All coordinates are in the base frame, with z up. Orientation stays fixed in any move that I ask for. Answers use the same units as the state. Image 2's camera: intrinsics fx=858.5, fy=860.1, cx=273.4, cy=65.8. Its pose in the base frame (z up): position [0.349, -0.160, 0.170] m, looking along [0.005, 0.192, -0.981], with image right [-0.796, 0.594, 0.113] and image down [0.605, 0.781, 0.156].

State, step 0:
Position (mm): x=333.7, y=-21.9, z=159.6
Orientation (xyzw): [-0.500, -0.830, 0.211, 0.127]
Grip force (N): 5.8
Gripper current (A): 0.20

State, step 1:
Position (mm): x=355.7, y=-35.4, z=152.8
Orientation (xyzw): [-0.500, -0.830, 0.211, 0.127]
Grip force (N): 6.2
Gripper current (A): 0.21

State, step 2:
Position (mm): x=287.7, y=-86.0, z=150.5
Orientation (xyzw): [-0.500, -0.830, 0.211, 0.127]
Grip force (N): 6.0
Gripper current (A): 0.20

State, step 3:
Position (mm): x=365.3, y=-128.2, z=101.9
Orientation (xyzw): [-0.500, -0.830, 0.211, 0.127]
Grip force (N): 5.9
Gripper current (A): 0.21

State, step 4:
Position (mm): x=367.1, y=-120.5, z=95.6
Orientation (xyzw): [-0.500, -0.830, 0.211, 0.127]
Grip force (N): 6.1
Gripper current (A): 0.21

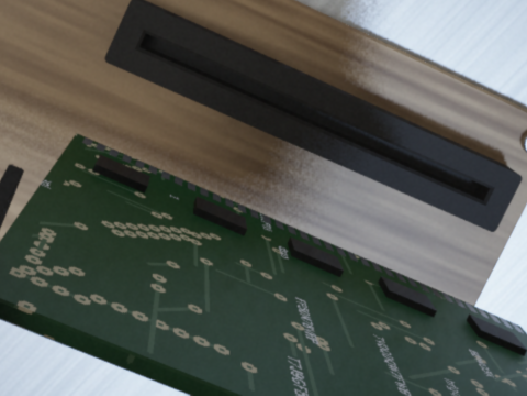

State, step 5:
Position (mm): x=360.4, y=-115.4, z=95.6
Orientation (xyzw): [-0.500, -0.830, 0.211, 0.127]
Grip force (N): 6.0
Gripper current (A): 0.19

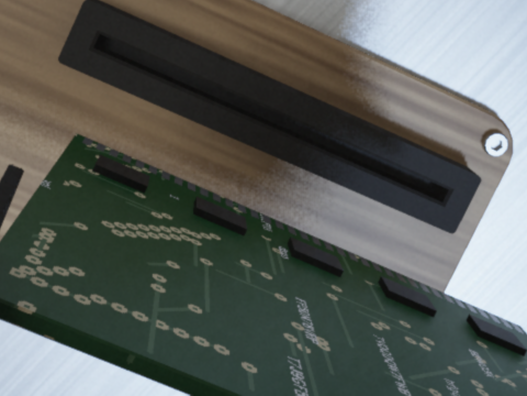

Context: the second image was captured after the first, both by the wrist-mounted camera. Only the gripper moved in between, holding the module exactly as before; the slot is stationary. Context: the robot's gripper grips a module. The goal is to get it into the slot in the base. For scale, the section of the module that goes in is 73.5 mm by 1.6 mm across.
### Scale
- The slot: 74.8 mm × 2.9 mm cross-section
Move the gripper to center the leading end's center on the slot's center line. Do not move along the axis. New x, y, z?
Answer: x=354.6, y=-122.1, z=95.6
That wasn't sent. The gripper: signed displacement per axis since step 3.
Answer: x=-4.9, y=12.8, z=-6.3
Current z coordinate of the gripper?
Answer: 95.6
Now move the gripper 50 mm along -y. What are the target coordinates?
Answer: x=360.4, y=-165.4, z=95.6
